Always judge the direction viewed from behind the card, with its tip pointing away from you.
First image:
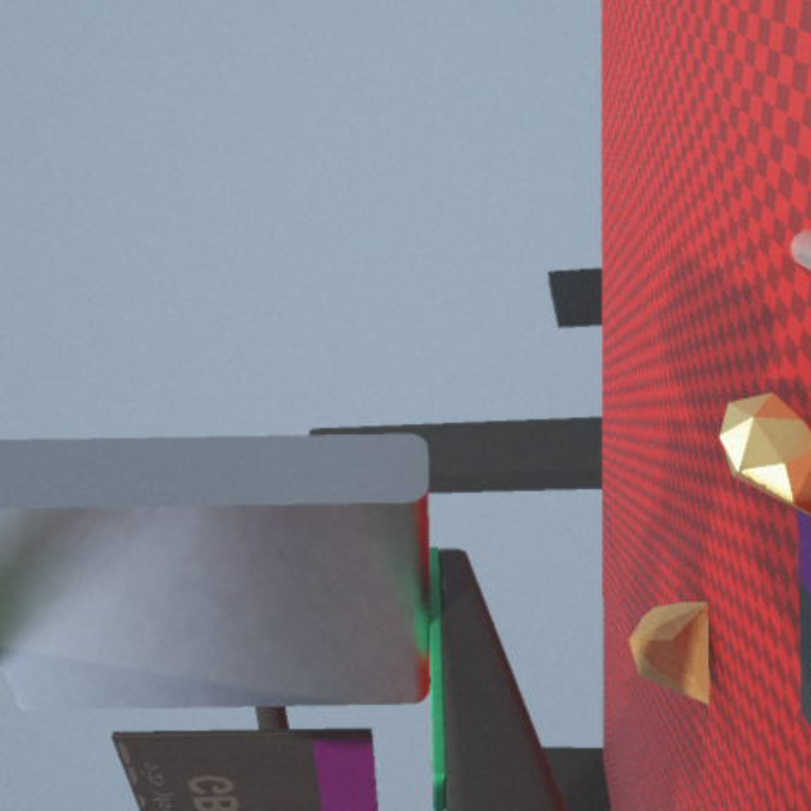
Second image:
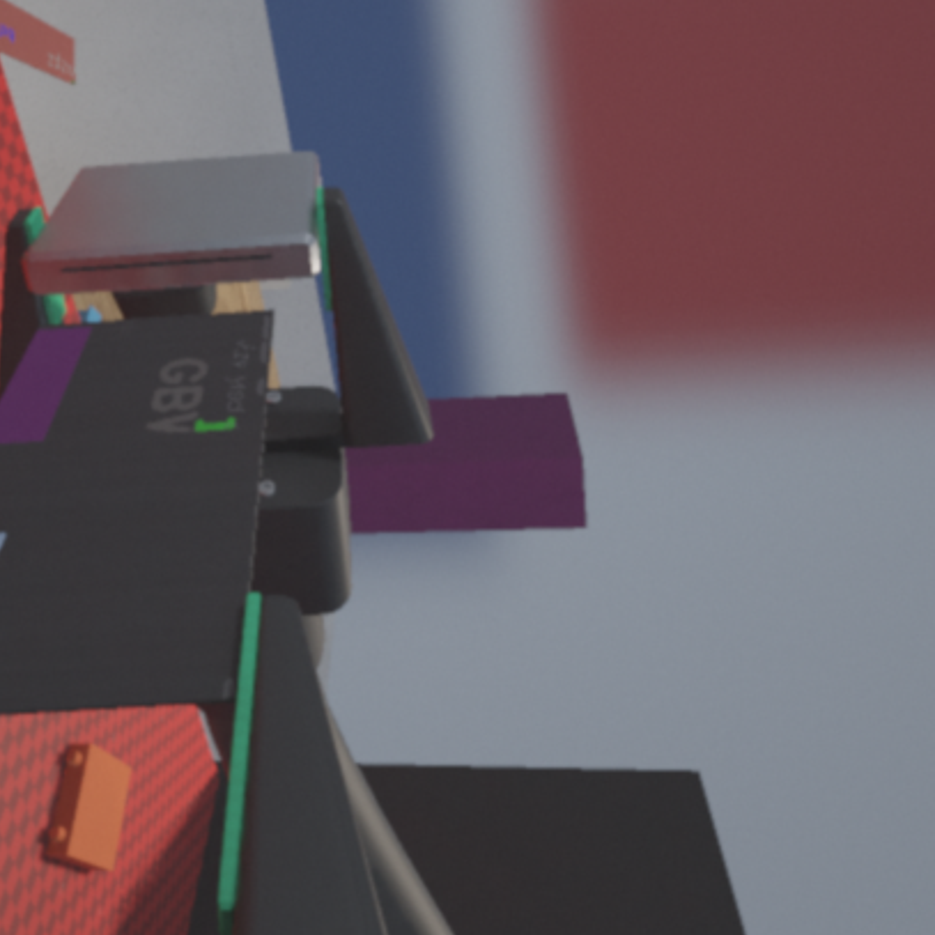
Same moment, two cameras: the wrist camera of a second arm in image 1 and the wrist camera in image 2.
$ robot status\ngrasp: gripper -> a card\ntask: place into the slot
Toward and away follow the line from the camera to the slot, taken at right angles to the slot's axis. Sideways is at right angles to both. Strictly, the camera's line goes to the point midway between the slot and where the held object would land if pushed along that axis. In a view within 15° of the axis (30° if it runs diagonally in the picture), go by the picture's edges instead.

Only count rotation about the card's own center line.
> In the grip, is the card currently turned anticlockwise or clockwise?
Anticlockwise
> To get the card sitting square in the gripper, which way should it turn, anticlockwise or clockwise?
Clockwise
